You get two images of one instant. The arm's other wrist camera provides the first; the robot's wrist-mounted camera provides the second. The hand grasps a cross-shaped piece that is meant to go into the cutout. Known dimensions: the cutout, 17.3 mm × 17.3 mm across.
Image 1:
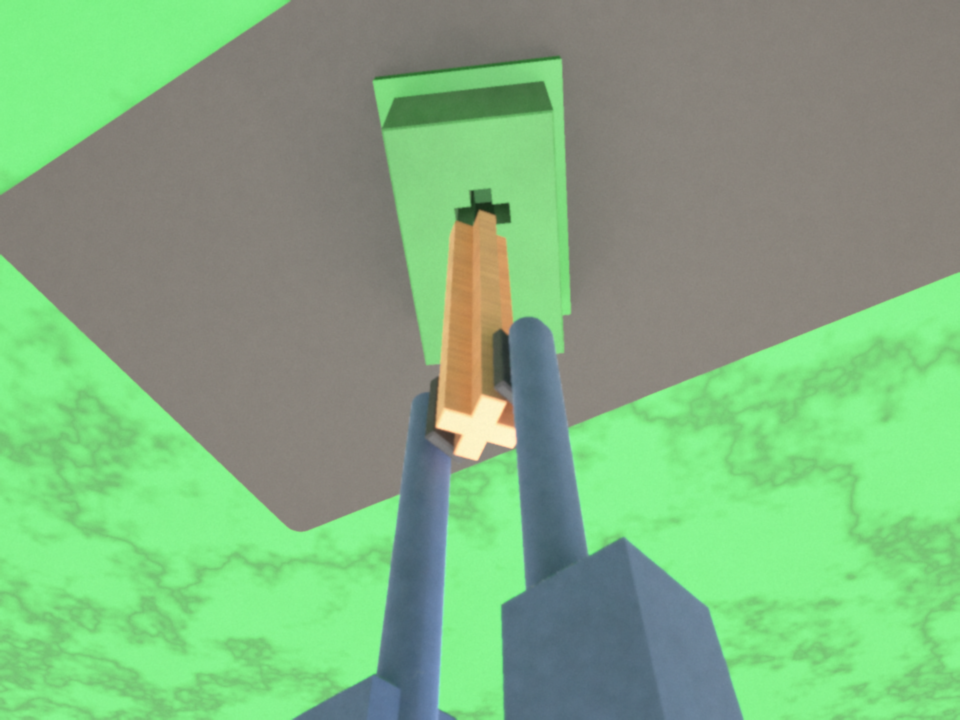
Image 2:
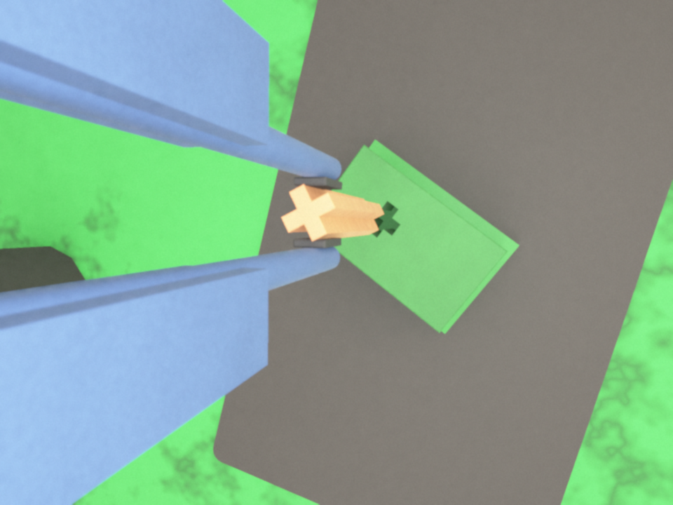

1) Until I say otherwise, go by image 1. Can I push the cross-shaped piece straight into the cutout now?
No. Turn the cross-shaped piece 27 degrees counterclockwise, as seen from its back end. Shift the cross-shaped piece 1.5 mm right and 3.0 mm to the far side. Then guide it straight in.
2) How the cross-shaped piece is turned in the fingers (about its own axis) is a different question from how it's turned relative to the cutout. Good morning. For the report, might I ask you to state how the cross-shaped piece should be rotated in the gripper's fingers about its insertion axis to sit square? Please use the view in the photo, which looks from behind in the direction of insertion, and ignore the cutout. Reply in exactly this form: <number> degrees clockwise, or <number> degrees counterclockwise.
27 degrees clockwise
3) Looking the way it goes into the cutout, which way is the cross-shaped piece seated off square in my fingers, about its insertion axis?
Counterclockwise
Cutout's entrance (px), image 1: (482, 215)
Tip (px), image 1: (478, 236)
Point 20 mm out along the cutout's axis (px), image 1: (483, 243)
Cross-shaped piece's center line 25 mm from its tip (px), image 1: (478, 278)
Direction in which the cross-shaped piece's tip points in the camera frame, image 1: [-0.01, -0.58, 0.82]
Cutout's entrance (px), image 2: (382, 219)
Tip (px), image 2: (366, 216)
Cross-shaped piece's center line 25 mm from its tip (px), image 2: (354, 215)
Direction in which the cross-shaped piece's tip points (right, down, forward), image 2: [0.26, -0.06, 0.96]
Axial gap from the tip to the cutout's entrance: 21.6 mm
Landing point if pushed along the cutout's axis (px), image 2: (375, 217)
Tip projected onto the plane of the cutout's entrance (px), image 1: (478, 206)
